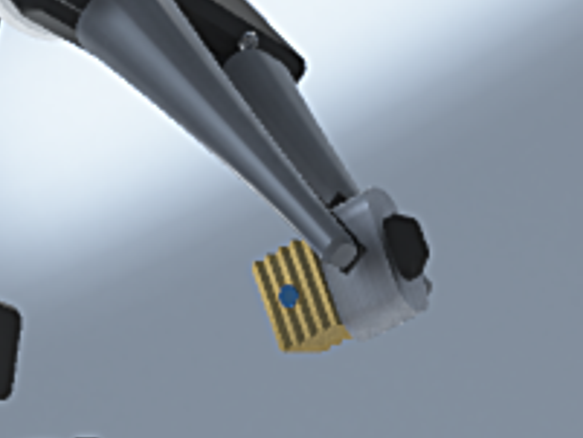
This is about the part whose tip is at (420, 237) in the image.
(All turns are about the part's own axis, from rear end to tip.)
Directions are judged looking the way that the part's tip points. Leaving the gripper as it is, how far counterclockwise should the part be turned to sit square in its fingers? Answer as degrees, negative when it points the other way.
18.6
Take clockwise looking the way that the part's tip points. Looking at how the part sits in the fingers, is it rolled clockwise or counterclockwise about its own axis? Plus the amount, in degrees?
clockwise, 18.6 degrees
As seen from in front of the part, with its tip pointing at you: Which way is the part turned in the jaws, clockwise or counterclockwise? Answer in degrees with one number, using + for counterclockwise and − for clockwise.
18.6
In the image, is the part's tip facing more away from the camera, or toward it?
toward
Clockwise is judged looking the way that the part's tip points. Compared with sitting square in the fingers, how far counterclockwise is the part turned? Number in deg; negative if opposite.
-18.6
